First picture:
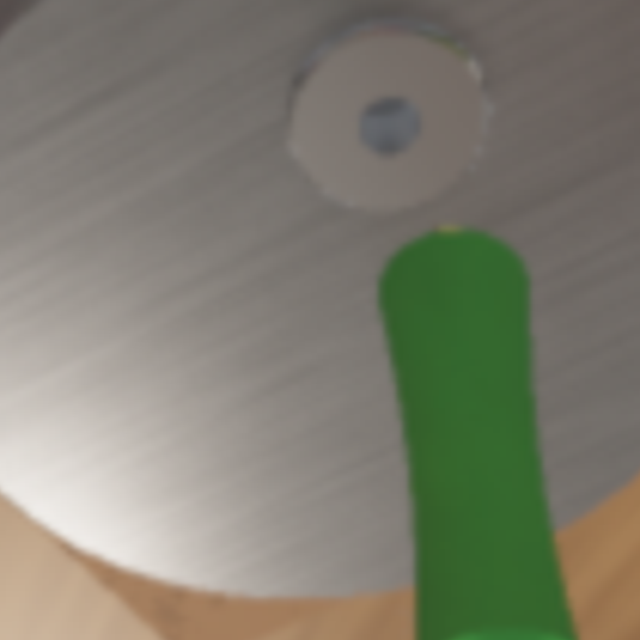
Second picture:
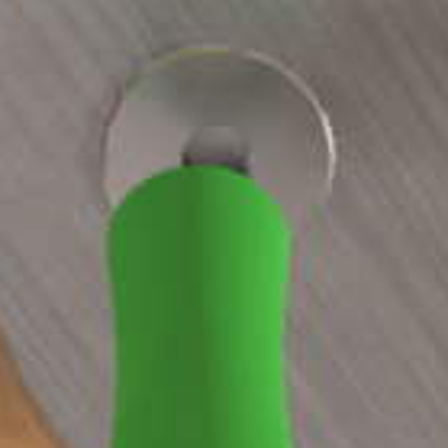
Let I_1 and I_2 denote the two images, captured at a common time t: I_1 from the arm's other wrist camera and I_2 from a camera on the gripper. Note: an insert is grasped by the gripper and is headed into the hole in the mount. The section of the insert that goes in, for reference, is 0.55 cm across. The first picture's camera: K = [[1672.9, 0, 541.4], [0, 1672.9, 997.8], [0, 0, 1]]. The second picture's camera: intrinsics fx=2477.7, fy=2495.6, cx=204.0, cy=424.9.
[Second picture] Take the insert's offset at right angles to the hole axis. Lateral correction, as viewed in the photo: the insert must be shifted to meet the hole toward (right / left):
Right

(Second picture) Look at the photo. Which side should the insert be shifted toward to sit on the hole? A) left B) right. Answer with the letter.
B

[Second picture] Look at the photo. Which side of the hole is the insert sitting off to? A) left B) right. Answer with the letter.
A

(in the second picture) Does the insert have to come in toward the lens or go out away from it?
out

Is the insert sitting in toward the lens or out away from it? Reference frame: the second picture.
in

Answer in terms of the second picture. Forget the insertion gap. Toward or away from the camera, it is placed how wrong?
Too much toward the camera

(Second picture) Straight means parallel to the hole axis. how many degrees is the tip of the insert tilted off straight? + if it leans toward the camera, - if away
+6°

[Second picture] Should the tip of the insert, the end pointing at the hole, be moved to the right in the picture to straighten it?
Yes

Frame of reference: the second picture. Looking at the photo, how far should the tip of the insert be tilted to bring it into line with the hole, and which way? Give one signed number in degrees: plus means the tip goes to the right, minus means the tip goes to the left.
2°
